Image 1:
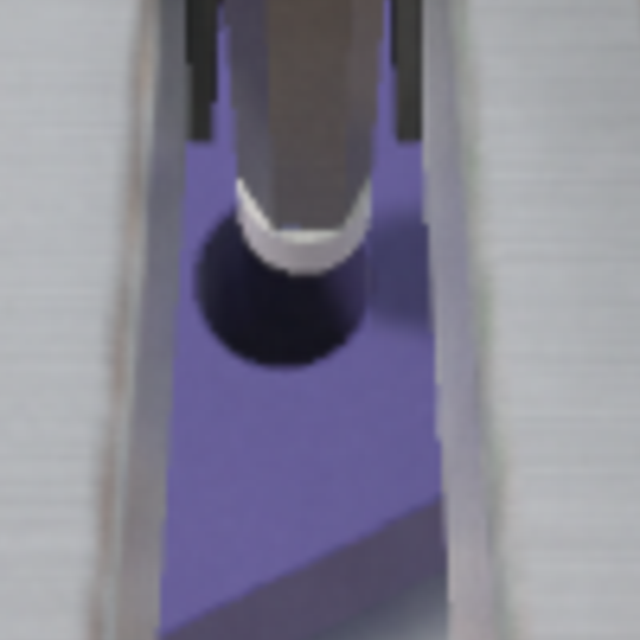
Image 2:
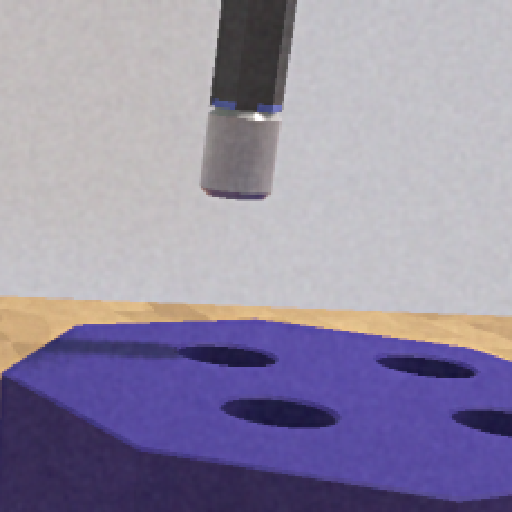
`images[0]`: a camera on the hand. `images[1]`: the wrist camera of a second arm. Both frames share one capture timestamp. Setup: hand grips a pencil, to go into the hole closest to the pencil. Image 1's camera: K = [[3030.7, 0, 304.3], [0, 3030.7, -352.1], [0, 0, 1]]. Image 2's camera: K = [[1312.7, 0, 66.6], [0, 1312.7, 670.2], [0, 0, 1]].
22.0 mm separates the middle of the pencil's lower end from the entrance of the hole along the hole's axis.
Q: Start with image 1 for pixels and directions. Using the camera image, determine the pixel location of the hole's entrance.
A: (284, 279)
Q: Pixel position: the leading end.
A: (304, 211)
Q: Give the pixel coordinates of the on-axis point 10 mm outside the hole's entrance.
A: (283, 250)
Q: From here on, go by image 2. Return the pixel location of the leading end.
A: (234, 196)
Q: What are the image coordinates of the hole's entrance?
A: (226, 354)
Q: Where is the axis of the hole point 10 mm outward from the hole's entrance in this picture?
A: (235, 284)
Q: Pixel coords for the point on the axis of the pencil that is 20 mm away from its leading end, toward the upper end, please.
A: (255, 37)
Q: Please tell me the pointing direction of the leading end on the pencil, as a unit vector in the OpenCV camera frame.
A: [-0.08, 0.89, 0.44]
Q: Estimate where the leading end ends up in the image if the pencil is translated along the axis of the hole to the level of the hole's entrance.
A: (214, 353)
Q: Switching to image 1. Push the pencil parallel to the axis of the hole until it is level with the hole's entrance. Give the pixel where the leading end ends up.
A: (304, 278)
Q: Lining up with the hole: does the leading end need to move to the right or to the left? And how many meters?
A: Left, 0.0017 m
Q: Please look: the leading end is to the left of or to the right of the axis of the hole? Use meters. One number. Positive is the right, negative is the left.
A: 0.0017
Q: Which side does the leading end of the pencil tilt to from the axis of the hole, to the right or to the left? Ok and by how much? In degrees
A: 0°
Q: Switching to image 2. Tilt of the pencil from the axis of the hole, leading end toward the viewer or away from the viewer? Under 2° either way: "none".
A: none
